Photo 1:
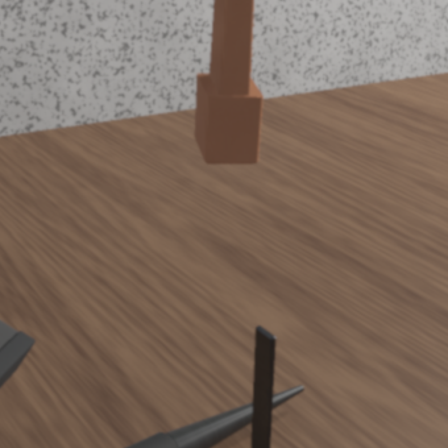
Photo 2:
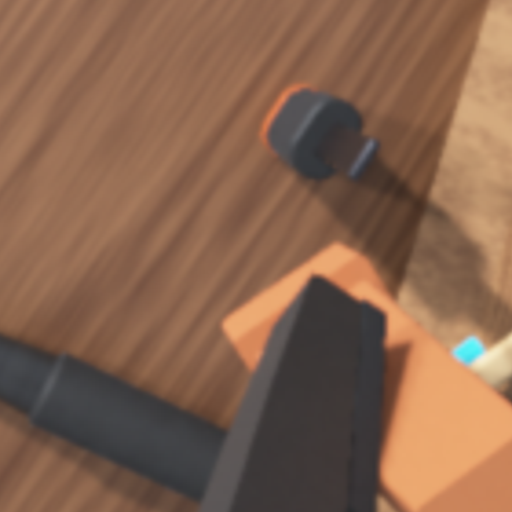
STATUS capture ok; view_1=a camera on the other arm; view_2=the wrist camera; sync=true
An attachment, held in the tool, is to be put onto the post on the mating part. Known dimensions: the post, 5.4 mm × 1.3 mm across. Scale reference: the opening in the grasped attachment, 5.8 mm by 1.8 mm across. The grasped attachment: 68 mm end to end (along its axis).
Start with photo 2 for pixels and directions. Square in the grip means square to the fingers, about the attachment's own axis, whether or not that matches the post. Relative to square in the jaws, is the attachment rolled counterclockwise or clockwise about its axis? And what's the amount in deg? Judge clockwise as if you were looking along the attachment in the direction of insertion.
clockwise, 23°
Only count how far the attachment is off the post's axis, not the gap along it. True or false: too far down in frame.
True
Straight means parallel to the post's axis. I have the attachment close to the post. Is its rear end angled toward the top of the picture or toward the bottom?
Top
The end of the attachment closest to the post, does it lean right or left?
It leans left.
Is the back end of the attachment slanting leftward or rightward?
It slants rightward.
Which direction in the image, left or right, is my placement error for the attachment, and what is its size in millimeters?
Left, 10.5 mm
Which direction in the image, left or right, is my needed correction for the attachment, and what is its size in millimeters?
Right, 10.5 mm
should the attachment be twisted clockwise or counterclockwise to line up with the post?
counterclockwise
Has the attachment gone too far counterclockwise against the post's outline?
No
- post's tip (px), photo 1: (265, 330)
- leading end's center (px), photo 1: (225, 150)
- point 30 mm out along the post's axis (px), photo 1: (272, 177)
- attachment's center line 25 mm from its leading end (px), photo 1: (233, 10)
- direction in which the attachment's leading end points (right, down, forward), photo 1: [-0.08, 0.85, 0.51]
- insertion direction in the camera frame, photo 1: [-0.04, 0.88, 0.48]
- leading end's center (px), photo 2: (307, 323)
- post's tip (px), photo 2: (365, 160)
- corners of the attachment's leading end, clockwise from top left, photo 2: (219, 322), (339, 240), (392, 323), (274, 407)
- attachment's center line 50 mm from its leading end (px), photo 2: (420, 426)
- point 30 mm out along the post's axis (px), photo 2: (413, 186)
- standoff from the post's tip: 29.8 mm
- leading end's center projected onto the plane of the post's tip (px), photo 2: (275, 275)
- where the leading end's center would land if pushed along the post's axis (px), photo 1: (222, 294)
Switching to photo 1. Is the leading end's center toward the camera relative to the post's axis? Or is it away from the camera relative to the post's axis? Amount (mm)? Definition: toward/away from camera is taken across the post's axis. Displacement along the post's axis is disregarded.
away, 14.4 mm
